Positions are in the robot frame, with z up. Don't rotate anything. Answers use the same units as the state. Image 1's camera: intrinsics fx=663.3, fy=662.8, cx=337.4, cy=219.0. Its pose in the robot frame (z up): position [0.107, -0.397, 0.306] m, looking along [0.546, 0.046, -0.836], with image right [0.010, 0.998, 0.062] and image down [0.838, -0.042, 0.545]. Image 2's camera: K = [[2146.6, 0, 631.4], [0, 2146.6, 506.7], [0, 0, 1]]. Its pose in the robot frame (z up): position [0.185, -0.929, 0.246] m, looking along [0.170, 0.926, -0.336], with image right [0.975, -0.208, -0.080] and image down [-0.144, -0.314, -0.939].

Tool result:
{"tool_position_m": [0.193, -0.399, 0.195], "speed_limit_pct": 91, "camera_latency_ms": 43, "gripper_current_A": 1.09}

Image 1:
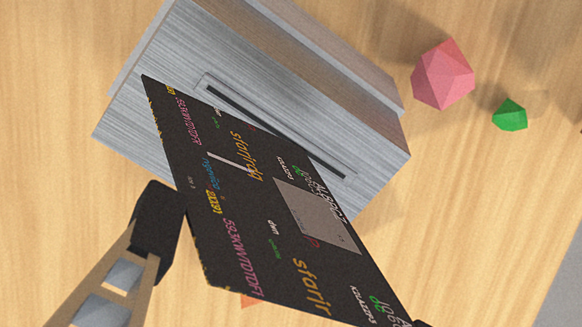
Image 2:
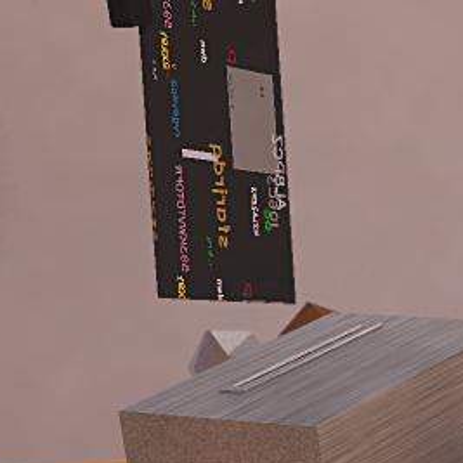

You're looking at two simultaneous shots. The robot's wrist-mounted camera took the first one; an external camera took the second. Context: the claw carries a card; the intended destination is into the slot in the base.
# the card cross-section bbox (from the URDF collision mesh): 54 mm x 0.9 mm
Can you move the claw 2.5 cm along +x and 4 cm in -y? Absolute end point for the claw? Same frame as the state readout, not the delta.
[0.218, -0.439, 0.195]
